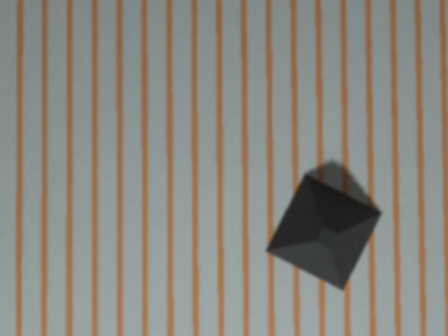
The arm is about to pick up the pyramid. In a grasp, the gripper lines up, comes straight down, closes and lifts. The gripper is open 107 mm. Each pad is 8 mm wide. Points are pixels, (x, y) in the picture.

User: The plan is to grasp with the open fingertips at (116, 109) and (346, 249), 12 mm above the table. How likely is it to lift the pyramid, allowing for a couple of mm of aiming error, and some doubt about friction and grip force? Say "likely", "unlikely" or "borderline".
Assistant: borderline
